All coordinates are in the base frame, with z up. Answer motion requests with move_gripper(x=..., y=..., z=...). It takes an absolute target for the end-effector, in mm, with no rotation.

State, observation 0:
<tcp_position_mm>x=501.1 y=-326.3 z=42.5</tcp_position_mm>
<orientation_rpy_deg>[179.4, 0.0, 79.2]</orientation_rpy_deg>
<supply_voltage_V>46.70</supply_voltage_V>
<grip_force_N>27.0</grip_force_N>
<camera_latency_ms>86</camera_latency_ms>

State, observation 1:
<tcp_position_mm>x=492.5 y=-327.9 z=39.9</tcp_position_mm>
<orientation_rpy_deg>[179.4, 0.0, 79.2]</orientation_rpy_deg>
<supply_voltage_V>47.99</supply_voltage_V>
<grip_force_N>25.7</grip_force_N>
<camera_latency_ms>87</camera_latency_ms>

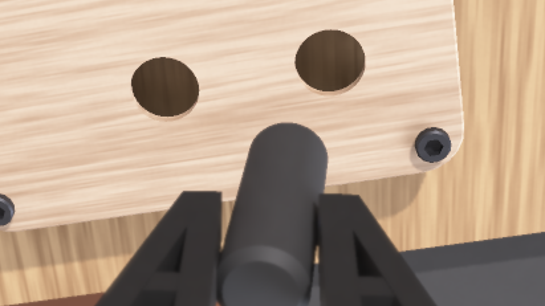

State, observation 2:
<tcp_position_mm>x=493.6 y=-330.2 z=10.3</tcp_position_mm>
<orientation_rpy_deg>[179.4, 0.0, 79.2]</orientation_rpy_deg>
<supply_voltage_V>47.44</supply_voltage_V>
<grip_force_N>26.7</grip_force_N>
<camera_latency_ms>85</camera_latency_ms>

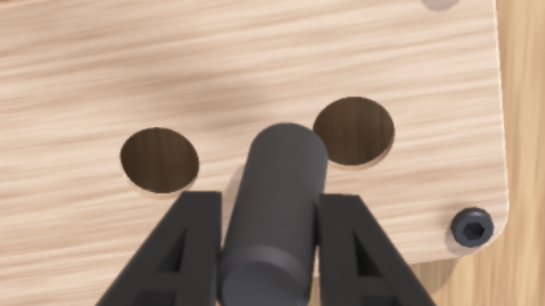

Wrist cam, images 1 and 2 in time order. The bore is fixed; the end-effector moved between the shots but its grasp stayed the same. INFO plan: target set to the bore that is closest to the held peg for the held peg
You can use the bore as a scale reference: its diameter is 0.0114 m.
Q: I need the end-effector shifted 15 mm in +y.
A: move_gripper(x=493.6, y=-315.2, z=10.3)
